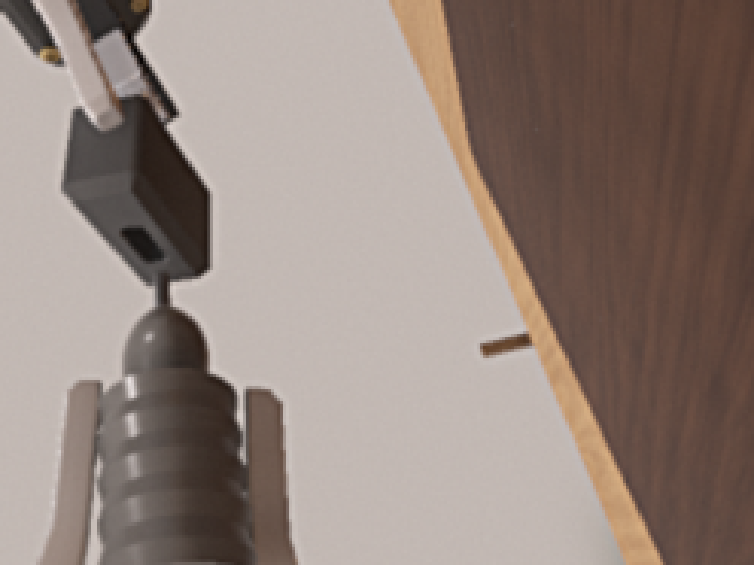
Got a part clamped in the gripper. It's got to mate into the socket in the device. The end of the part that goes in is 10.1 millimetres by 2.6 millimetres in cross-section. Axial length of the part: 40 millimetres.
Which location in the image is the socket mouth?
(144, 245)

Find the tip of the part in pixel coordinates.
(160, 287)

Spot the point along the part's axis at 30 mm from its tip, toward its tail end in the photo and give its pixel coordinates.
(173, 497)

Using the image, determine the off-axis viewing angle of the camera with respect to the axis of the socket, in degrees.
61.3°

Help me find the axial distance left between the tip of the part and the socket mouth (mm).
2.7 mm

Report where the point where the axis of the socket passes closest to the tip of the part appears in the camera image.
(143, 261)

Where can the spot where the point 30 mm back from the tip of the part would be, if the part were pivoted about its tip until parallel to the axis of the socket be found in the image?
(151, 500)

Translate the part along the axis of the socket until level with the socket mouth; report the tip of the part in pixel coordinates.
(161, 271)

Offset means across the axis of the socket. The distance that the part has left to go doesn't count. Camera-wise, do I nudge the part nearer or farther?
nearer

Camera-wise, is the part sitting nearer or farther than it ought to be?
farther

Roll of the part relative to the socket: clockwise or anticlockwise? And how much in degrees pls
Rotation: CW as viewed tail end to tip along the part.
Clockwise, 23.3°

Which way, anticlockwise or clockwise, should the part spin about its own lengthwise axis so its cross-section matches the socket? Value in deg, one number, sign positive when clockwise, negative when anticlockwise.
-23.3

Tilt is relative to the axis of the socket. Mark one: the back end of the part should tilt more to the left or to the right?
left

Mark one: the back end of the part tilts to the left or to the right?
right

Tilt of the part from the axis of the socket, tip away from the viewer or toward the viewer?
Away
